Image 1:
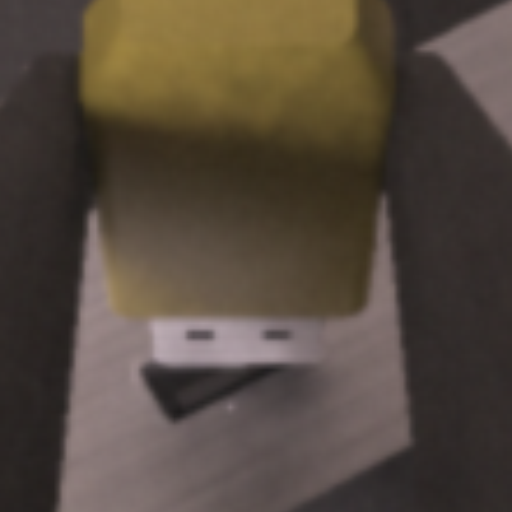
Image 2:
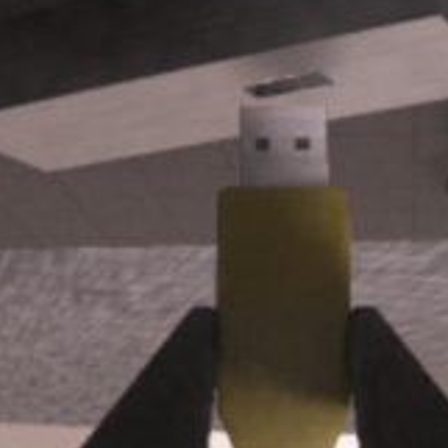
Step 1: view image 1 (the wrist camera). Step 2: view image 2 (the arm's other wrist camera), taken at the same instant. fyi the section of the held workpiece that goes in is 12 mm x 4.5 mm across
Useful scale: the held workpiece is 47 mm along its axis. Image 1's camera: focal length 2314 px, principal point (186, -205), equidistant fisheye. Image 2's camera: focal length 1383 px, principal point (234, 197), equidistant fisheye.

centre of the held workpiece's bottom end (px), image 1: (238, 336)
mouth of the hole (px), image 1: (229, 358)
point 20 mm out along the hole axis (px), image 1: (228, 243)
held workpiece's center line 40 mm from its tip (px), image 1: (238, 64)
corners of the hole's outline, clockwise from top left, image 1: (136, 368), (286, 291), (322, 347), (170, 426)
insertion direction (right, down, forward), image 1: [0.02, 0.59, 0.80]
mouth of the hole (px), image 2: (287, 85)
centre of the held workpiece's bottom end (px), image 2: (282, 110)
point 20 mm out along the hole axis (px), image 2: (288, 225)
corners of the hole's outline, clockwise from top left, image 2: (238, 88), (319, 71), (337, 83), (257, 99)
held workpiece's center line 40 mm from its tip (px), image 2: (283, 400)
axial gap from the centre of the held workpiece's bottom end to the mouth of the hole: 3 mm
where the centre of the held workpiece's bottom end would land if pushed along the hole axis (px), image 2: (282, 86)
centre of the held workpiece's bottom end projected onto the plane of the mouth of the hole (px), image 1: (238, 355)

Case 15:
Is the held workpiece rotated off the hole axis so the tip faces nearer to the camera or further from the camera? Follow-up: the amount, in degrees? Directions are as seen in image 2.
0.0°

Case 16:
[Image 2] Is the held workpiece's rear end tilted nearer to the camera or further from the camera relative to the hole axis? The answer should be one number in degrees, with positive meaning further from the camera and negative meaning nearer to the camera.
0.0

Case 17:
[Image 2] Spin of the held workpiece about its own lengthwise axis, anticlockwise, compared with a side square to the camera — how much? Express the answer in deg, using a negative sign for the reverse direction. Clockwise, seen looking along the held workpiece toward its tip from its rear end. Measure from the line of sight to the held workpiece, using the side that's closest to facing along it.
0.0

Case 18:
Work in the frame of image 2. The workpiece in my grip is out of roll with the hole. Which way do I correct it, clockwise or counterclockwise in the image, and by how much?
Counterclockwise, by 29.4°.

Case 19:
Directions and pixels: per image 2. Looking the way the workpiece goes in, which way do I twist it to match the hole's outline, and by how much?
Counterclockwise, 29.4°

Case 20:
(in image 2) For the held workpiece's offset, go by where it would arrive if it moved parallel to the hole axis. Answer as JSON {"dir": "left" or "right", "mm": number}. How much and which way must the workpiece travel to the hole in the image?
{"dir": "right", "mm": 1}

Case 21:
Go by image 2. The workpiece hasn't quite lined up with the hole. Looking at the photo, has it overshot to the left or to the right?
It has overshot to the left.

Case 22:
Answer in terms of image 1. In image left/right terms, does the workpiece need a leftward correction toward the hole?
Yes
